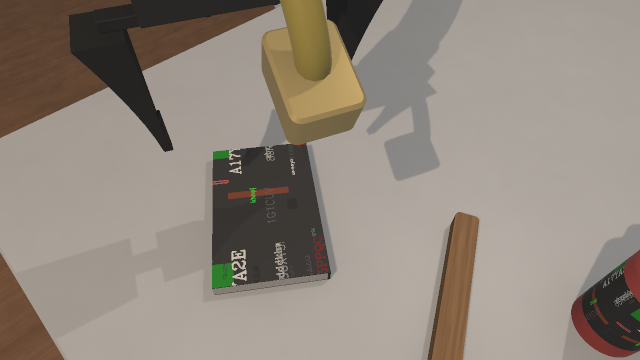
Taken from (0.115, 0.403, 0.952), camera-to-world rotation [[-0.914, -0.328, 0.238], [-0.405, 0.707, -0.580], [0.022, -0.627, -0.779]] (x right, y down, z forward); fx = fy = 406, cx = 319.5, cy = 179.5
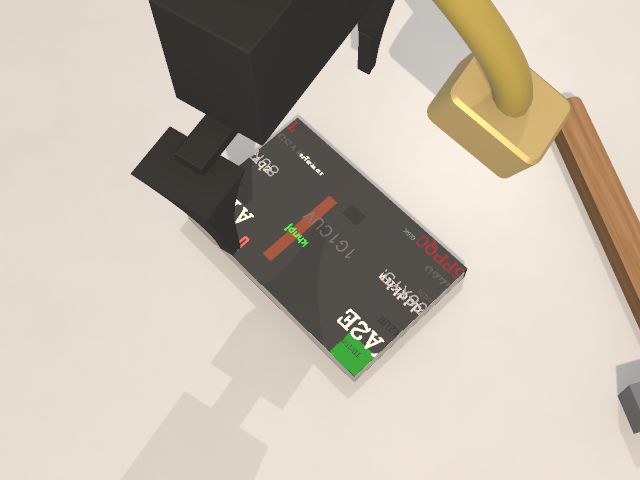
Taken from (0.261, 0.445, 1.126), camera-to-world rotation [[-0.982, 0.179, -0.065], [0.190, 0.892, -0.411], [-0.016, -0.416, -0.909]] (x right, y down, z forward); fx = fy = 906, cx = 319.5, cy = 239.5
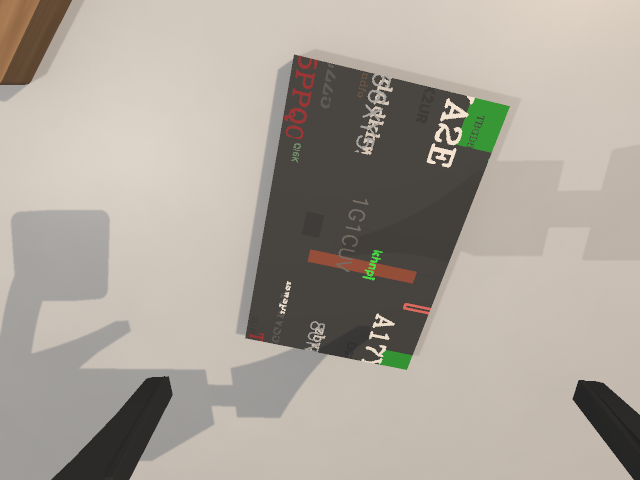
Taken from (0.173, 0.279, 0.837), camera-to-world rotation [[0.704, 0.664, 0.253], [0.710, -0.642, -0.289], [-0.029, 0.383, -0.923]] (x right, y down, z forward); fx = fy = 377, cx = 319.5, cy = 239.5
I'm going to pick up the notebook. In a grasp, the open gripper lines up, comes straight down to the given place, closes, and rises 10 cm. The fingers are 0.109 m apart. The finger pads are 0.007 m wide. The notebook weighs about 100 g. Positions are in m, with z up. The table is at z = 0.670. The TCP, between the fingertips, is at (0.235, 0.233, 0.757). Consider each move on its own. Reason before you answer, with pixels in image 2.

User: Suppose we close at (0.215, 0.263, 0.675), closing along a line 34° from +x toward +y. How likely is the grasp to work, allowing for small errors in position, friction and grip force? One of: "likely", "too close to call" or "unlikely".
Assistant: Open fingertips: (280, 339) and (422, 207)
Their height above the table: 0.005 m
Way in: clear.
The fingers overlap it by 0.006 m from their tips.
Width at the pads: 0.083 m
Once gripped, the pads press on it head-on.
Weight: about 100 g
Center of mass: (324, 242), 0.023 m horizontally from the middle of where it's gripped
The pads can hold that.
Answer: likely

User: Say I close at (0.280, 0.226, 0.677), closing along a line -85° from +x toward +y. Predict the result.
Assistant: Open fingertips: (200, 147) and (247, 320)
Their height above the table: 0.007 m
Way in: clear.
The fingers overlap it by 0.005 m from their tips.
They meet a corner or a slope.
That's too steep for friction to hold.
Answer: It slips out as the fingers close.

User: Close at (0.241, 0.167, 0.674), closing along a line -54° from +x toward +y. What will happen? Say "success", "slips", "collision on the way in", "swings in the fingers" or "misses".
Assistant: Open fingertips: (210, 77) and (345, 185)
Their height above the table: 0.004 m
Way in: a finger hits the notebook at (351, 177).
Answer: collision on the way in

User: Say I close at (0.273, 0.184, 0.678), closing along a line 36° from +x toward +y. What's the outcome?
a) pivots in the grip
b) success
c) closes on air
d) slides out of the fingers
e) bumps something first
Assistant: Open fingertips: (154, 224) and (290, 100)
Their height above the table: 0.008 m
Way in: clear.
Between the pads: nothing. They close 0.004 m to the side of it.
Answer: c

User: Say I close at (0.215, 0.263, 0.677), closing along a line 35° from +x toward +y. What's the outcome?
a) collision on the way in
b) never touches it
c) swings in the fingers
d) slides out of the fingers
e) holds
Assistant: Open fingertips: (281, 339) and (419, 203)
Their height above the table: 0.007 m
Way in: clear.
The fingers overlap it by 0.005 m from their tips.
Width at the pads: 0.084 m
Once gripped, the pads press on it head-on.
Weight: about 100 g
Center of mass: (324, 242), 0.022 m horizontally from the middle of where it's gripped
The pads can hold that.
Answer: e

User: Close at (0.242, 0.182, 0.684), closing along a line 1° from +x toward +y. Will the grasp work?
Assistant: Open fingertips: (182, 162) and (371, 125)
Their height above the table: 0.014 m
Way in: clear.
Between the pads: nothing. They close 0.002 m short of it.
Answer: No
